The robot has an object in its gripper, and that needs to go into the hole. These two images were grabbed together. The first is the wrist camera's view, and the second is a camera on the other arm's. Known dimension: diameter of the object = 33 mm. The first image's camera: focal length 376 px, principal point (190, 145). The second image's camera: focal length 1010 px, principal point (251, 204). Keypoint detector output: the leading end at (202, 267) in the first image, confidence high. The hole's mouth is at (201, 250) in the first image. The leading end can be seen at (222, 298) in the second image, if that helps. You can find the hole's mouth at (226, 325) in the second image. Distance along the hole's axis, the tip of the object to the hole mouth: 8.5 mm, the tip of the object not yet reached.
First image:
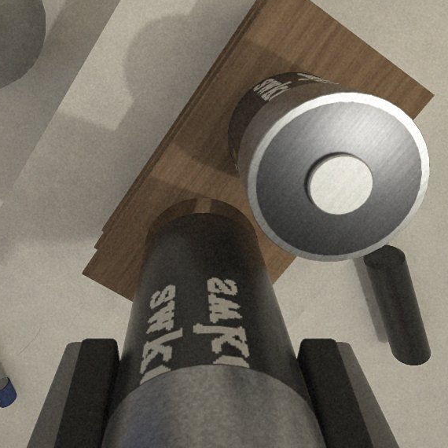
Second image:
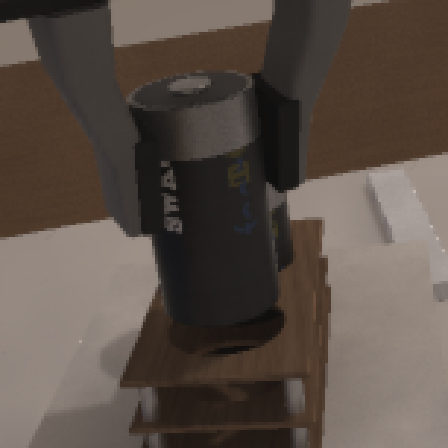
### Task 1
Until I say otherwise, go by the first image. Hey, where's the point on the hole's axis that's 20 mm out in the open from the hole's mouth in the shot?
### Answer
(204, 295)
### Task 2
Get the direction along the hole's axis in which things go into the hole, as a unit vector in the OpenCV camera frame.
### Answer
[0.00, -0.28, 0.96]
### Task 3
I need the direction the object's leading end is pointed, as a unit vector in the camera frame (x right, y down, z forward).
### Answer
[0.00, -0.28, 0.96]
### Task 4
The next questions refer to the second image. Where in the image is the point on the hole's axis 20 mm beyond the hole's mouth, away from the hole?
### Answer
(216, 261)
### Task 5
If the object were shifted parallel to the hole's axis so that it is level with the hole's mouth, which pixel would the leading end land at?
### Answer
(226, 325)
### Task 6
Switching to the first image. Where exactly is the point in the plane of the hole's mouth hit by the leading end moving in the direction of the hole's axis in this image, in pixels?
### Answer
(201, 250)
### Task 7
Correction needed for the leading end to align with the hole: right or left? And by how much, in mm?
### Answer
0.0 mm
